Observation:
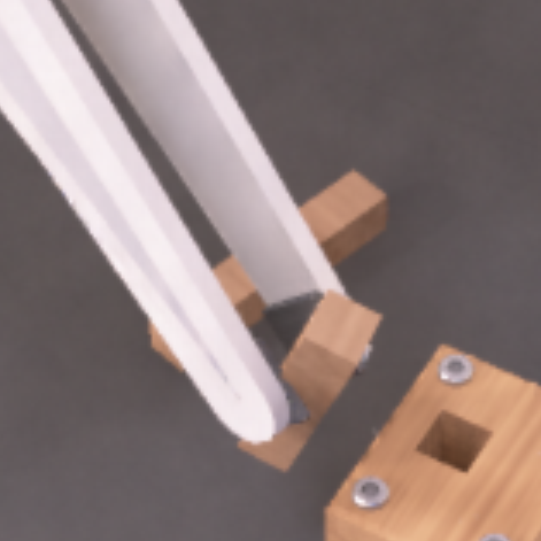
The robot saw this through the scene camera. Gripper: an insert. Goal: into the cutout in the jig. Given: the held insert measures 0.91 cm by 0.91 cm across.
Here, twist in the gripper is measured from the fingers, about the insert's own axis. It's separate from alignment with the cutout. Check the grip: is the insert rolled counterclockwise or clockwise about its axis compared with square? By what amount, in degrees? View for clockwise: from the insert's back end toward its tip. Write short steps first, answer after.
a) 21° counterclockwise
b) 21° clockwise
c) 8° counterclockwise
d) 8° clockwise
Across its tip, its midline runs from [248, 424] to [296, 449]
Square in the fingers, that would run from [254, 417] to [291, 456]
So it's rolled about 21° counterclockwise
Answer: a
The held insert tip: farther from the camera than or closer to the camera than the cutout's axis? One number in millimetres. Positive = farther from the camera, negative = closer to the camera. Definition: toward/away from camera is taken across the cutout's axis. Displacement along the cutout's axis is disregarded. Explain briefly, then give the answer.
Tip at [272, 437], cutout at [454, 441]
Gap along the axis ≈ 2.5 mm
Pushed straight in, it lands at [273, 446]
Its miss has a component of 5.9 px closer to the camera
Scale that way ≈ 4.78 px/mm
Offset = 5.9 / 4.78 = 1.2 mm
Answer: -1.2
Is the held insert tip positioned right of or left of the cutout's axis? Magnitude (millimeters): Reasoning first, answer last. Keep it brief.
Tip at [272, 437], cutout at [454, 441]
Gap along the axis ≈ 2.5 mm
Pushed straight in, it lands at [273, 446]
Its miss has a component of 181.1 px left
Scale that way ≈ 5.95 px/mm
Offset = 181.1 / 5.95 = 30.4 mm
Answer: left, 30.4 mm
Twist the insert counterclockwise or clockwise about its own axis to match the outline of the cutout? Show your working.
Across its tip, its midline runs from [248, 424] to [296, 449]
Matched to the cutout, that would run from [250, 421] to [295, 452]
So it's rolled about 7° counterclockwise
Answer: clockwise
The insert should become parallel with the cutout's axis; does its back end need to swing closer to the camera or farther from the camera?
farther
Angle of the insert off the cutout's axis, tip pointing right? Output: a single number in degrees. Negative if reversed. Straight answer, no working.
-14
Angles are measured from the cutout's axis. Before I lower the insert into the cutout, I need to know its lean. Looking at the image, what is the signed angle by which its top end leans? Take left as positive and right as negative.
-14°
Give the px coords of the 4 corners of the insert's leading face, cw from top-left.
[260, 402], [307, 427], [285, 471], [237, 447]
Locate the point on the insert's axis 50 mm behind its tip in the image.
[341, 328]
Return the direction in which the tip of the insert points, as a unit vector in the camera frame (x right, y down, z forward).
[-0.26, 0.34, 0.90]
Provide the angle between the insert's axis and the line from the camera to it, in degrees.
23°
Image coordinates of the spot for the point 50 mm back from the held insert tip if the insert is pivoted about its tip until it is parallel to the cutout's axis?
[265, 240]
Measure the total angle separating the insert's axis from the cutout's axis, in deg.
22°
